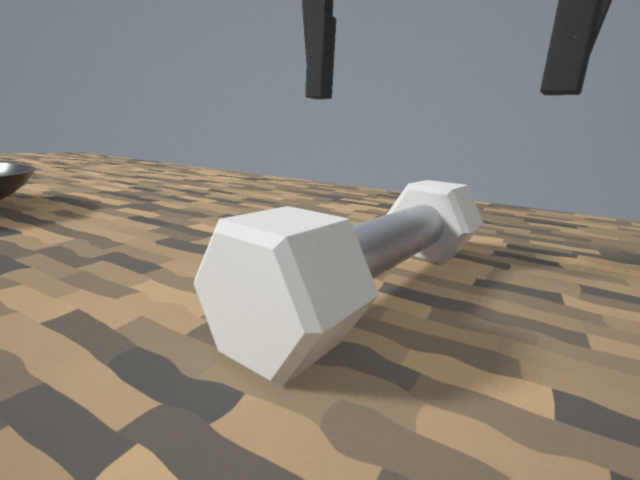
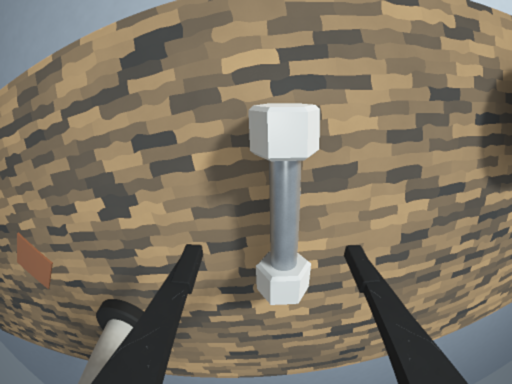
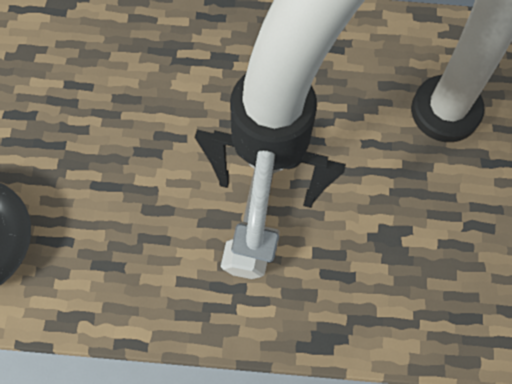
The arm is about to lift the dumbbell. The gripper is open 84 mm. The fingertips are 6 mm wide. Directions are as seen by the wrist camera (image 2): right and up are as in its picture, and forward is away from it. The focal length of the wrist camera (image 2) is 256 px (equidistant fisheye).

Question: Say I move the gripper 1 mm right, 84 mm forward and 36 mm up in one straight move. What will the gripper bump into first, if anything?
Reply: The table
